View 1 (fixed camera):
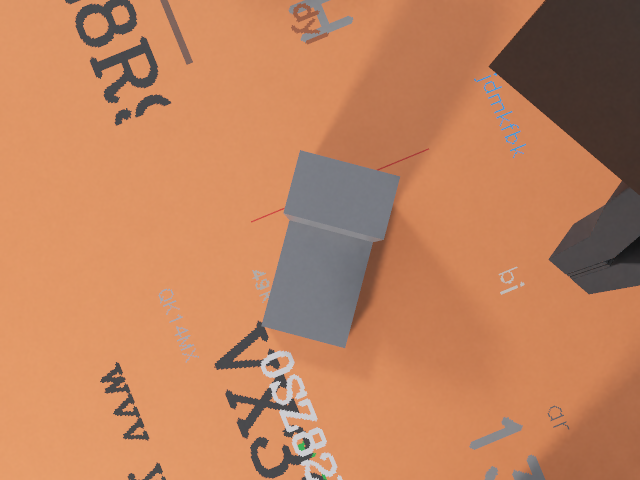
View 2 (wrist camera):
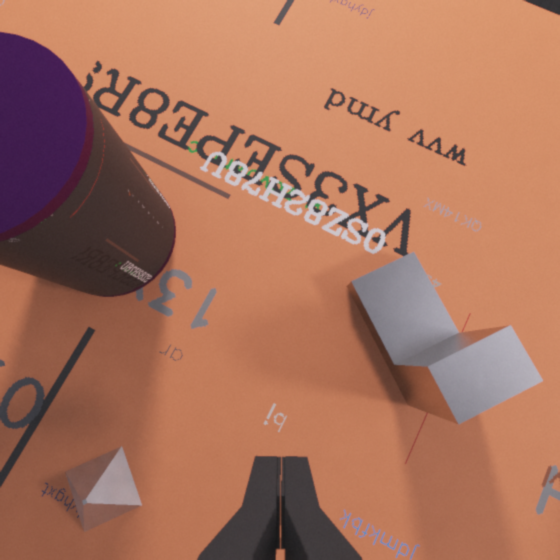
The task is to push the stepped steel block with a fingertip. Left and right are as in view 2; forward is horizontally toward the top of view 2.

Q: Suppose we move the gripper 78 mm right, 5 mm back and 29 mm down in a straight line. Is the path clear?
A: Yes
